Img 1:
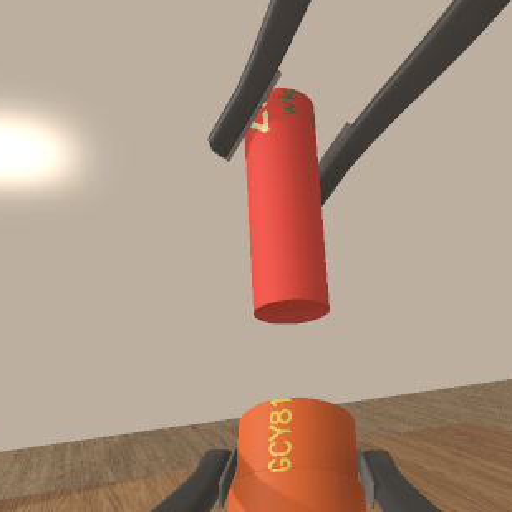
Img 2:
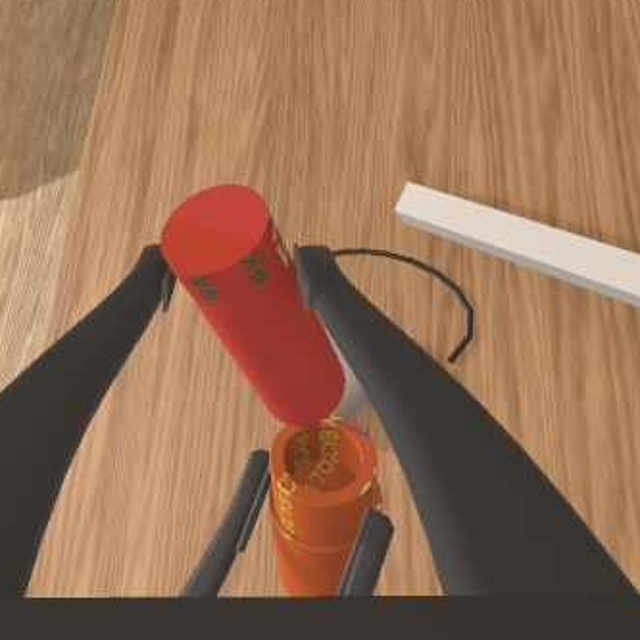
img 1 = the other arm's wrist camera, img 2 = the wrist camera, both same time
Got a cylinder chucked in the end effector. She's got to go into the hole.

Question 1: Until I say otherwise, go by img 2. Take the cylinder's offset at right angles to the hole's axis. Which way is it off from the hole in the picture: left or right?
Left
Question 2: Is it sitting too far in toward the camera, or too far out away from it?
Too far in toward the camera
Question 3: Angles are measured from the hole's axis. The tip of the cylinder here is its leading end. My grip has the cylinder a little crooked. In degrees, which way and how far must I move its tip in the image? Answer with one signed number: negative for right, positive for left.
13°
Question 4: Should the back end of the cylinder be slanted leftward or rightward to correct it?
It should be slanted rightward.
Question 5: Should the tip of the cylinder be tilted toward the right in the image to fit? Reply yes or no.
no
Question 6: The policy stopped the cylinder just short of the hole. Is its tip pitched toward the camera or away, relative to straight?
Its tip is pitched away from the camera.
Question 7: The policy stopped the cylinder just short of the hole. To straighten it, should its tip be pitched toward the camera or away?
Its tip should be pitched toward the camera.
